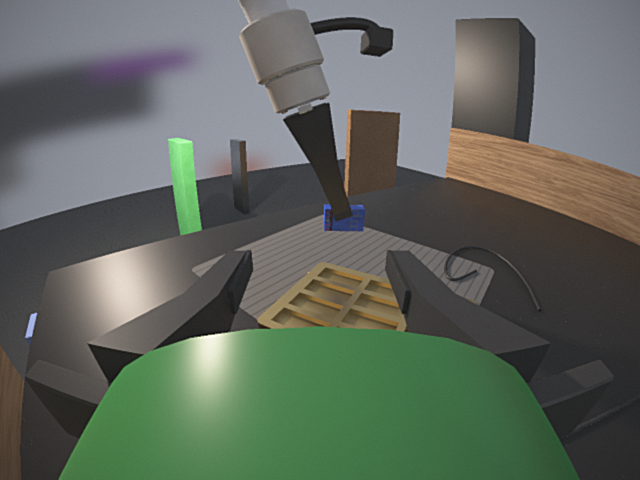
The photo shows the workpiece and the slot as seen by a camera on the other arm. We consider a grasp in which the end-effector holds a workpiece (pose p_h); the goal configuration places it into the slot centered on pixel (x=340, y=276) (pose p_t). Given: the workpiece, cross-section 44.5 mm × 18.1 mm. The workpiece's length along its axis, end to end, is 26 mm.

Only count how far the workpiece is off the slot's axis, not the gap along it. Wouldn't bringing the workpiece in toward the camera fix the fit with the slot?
Yes

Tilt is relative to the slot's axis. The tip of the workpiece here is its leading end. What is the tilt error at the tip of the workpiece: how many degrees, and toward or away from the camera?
2° toward the camera

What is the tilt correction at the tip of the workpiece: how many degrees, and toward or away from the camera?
2° away from the camera

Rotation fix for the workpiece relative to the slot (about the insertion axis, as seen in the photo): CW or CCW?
CW

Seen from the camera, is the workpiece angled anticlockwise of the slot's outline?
Yes
